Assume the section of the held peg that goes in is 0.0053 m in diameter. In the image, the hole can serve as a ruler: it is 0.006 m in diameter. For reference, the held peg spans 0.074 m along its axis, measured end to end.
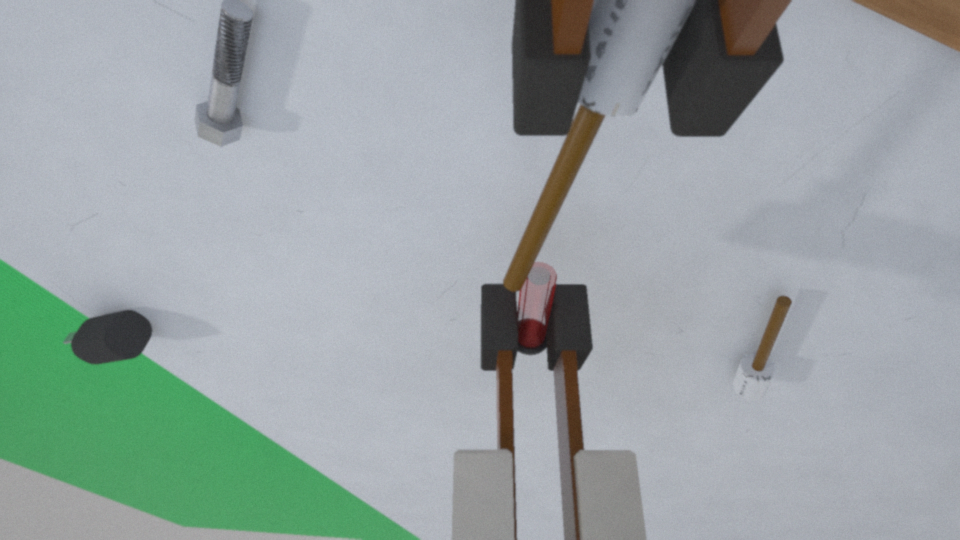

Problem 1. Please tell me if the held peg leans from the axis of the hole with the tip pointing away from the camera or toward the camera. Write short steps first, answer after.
If it were straight, the held peg would be seen about 36° from end-on
It's seen about 46° from end-on
Its back end leans 46 - 36 = 10° away from the camera, so its tip points toward the camera
=> Toward
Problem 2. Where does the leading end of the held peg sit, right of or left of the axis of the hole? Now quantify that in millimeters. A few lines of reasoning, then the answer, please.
Tip at (512, 283), hole at (539, 275)
Gap along the axis ≈ 0.9 mm
Pushed straight in, it lands at (512, 285)
Its miss has a component of 25.2 px left
Scale that way ≈ 3.92 px/mm
Offset = 25.2 / 3.92 = 6.4 mm
=> Left, 6.4 mm
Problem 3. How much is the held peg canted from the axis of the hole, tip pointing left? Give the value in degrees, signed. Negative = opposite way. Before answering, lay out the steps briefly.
Tip at (512, 283)
50 mm back along its center line: (593, 108)
If it were straight, that would be at (528, 118)
The difference has a component of 64.7 px right
At about 5.53 px/mm, that's 64.7 / 5.53 = 11.7 mm
Its back end leans asin(11.7 / 50) = 14° that way, so its tip points left
=> 14
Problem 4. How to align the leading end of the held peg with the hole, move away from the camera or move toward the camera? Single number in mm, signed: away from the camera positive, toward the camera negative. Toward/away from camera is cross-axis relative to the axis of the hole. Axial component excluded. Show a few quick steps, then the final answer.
Tip at (512, 283), hole at (539, 275)
Gap along the axis ≈ 0.9 mm
Pushed straight in, it lands at (512, 285)
Its miss has a component of 13.3 px toward the camera
Scale that way ≈ 3.14 px/mm
Offset = 13.3 / 3.14 = 4.2 mm
=> 4.2
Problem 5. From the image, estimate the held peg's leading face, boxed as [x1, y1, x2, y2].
[502, 275, 522, 291]
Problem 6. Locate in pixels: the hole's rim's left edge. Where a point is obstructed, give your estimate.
(527, 274)
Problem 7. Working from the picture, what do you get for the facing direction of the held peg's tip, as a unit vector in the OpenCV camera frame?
[-0.26, 0.67, 0.69]
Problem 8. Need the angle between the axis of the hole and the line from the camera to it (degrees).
37°
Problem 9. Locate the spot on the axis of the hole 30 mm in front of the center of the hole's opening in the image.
(552, 191)
